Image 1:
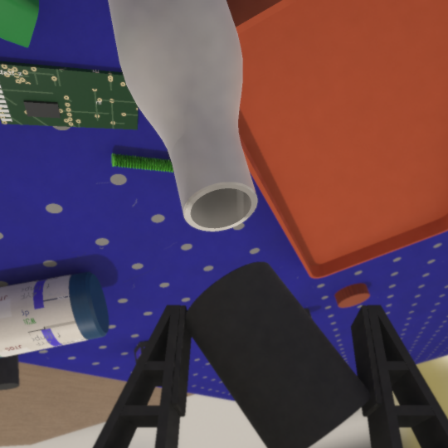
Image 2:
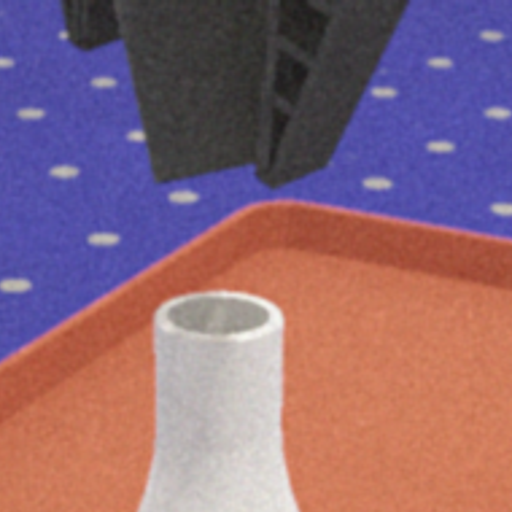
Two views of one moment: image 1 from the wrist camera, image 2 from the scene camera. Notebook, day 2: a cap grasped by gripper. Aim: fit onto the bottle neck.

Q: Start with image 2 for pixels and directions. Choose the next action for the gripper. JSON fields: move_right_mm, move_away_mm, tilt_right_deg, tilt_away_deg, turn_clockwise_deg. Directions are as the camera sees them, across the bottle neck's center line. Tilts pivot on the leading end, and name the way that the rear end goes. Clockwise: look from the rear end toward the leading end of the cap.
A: {"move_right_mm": -2.2, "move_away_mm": 2.4, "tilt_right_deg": 12, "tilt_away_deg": -17, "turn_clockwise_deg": 0}
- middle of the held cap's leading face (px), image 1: [227, 296]
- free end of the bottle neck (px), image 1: [221, 209]
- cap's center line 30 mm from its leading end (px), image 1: [319, 421]
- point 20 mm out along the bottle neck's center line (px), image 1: [242, 290]
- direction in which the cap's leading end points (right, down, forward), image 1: [-0.57, -0.78, 0.25]
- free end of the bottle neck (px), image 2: [218, 315]
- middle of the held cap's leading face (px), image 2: [236, 167]
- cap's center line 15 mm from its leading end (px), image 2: [210, 44]
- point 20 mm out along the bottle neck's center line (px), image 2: [219, 165]
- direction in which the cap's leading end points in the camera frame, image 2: [0.20, 0.94, 0.26]
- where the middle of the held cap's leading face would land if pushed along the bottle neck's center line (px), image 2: [235, 322]
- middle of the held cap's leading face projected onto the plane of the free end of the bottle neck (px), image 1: [207, 212]
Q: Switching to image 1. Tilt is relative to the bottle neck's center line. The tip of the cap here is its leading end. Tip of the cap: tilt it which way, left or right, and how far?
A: 20.9° to the right
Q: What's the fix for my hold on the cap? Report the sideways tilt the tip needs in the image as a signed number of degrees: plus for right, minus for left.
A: 20.9°
